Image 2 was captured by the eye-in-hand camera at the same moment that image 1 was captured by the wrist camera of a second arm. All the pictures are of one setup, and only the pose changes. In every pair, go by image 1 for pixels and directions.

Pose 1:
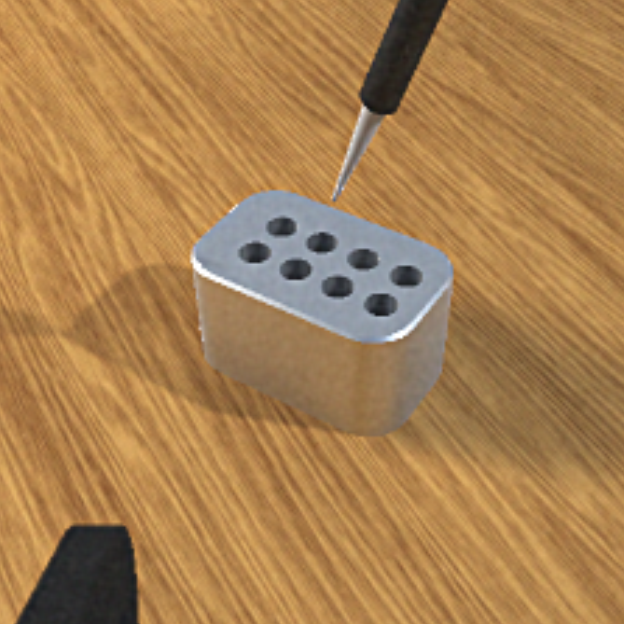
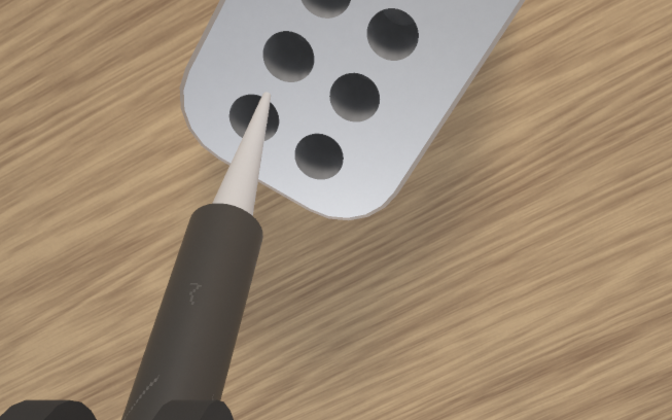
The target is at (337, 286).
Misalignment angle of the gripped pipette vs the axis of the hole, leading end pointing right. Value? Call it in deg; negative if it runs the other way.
-20
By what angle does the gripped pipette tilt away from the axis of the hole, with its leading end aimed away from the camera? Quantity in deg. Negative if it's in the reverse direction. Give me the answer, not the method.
2
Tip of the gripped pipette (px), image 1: (334, 199)
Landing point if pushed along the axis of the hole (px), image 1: (333, 283)

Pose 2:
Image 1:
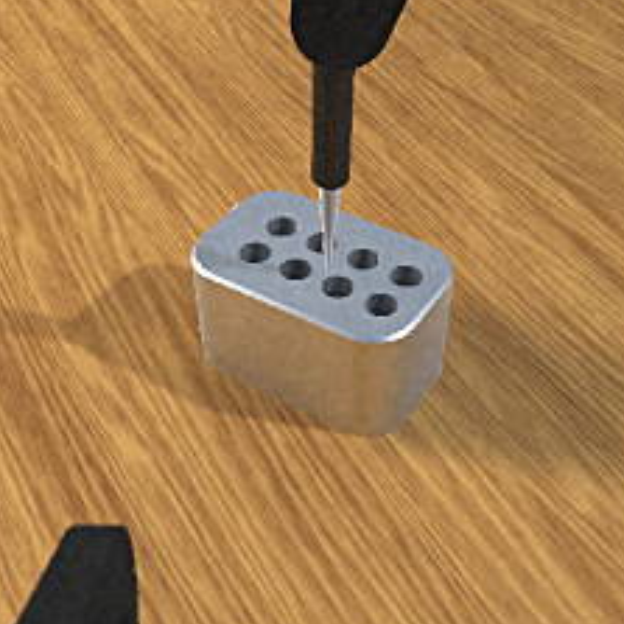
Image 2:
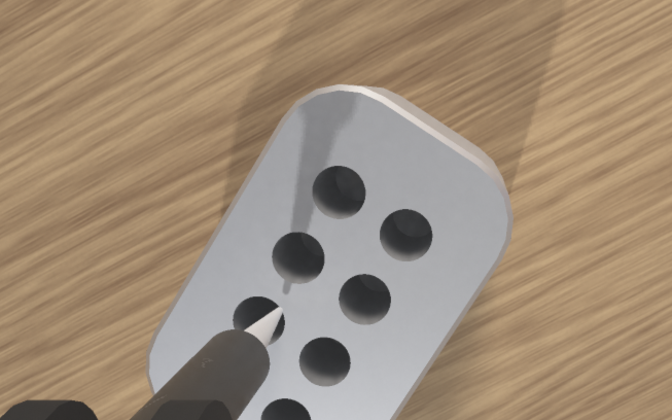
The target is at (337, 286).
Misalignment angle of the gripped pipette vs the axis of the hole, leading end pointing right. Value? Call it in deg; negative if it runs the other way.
-1
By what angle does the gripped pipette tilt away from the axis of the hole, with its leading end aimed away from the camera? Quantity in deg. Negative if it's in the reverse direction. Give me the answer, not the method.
1
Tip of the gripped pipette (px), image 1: (327, 269)
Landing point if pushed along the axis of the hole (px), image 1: (327, 276)

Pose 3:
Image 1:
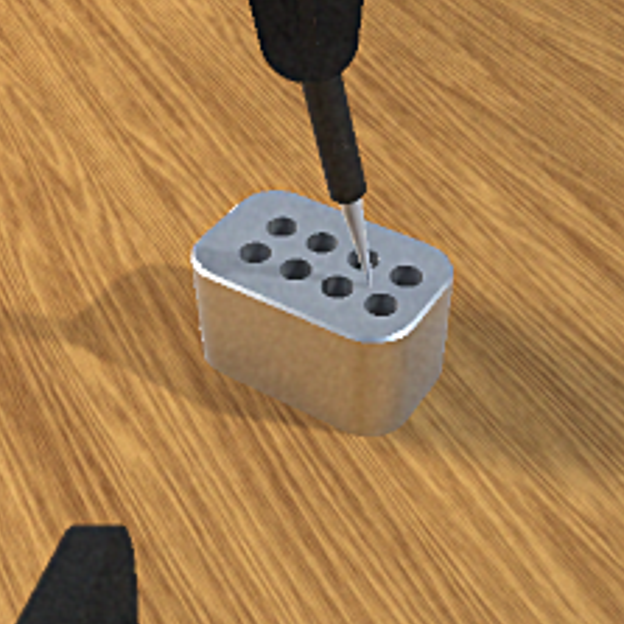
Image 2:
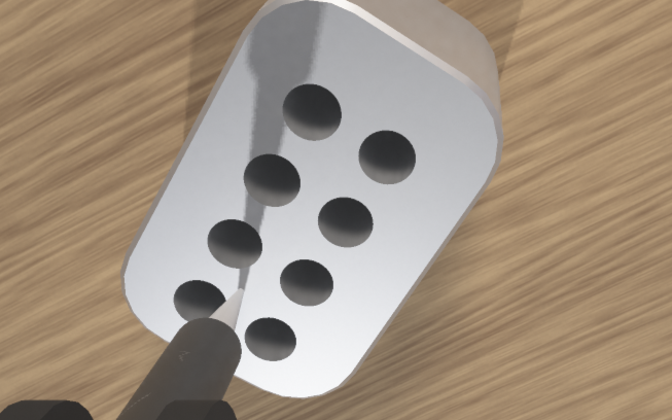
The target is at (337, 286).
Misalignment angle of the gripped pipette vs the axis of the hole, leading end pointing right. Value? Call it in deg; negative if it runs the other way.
13
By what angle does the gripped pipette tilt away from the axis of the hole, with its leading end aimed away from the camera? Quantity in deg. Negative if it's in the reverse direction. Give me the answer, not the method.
-4
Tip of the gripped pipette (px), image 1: (370, 285)
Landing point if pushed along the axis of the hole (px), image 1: (370, 286)
